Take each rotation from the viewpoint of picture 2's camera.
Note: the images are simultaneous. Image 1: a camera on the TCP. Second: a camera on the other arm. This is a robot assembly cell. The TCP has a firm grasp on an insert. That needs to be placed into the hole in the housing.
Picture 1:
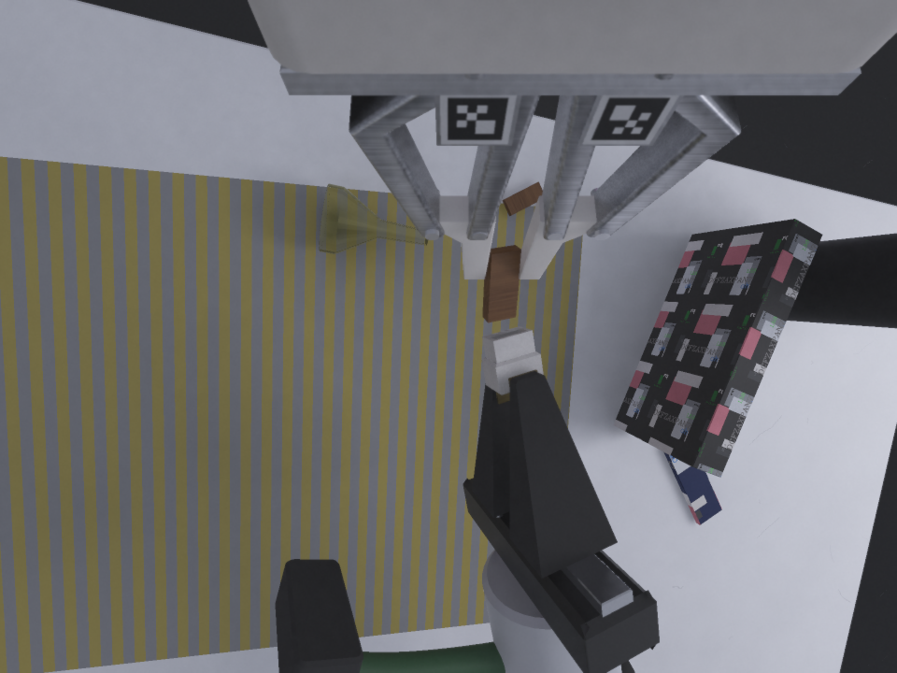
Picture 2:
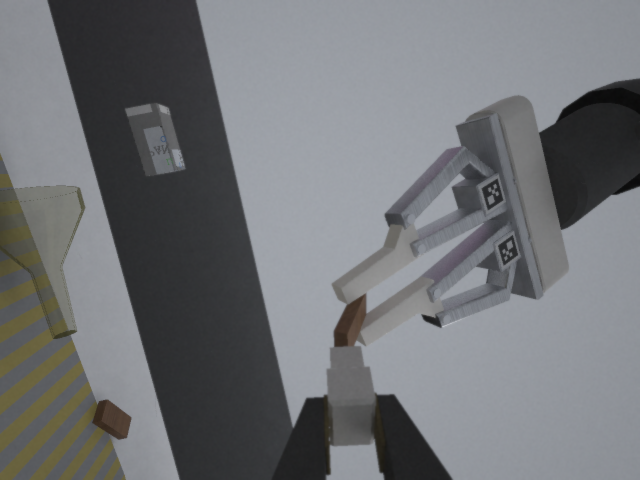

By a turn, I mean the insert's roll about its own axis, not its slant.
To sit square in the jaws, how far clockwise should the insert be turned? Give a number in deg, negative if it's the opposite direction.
-21
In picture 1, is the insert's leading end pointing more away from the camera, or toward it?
away
